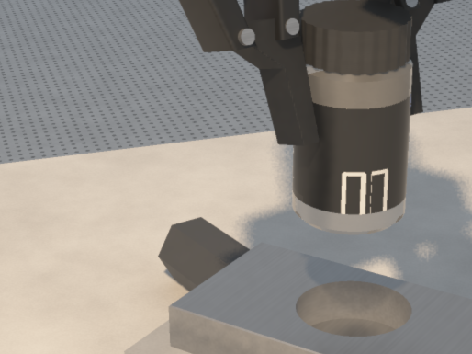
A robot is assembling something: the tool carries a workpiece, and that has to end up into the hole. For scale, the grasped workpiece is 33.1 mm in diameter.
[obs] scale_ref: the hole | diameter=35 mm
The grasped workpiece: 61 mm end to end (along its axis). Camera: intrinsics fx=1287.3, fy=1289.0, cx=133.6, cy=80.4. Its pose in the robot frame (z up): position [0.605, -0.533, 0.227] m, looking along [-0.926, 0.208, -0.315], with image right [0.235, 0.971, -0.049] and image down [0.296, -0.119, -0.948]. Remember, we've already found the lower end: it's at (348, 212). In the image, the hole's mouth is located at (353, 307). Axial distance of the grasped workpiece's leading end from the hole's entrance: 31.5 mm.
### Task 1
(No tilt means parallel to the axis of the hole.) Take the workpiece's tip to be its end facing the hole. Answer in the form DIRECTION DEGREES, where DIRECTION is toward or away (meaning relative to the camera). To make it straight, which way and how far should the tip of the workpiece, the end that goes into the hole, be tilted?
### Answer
toward 2
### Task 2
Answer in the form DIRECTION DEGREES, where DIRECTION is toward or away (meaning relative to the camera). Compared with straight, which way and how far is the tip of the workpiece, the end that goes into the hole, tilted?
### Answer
away 2
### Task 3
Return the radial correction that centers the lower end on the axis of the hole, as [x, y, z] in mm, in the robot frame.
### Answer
[0.9, 1.4, 0.0]
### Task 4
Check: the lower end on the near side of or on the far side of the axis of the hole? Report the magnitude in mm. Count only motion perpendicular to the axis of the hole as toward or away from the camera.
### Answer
0.3 mm to the far side
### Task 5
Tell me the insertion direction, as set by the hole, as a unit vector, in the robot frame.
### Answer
[0.00, 0.00, -1.00]
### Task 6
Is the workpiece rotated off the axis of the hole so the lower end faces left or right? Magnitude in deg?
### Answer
2° left
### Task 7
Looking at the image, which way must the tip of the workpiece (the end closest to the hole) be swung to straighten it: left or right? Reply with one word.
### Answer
right
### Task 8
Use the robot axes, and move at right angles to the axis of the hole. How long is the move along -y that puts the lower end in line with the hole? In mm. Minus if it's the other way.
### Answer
-1.4
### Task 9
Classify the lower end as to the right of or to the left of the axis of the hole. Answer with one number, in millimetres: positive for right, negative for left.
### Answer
-1.7
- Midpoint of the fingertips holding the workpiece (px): (351, 127)
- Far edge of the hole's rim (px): (353, 281)
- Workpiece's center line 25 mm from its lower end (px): (350, 134)
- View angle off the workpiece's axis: 64°
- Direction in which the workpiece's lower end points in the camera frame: [0.03, 0.94, 0.34]
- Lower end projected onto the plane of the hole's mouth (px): (347, 307)
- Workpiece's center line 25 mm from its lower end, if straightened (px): (348, 133)
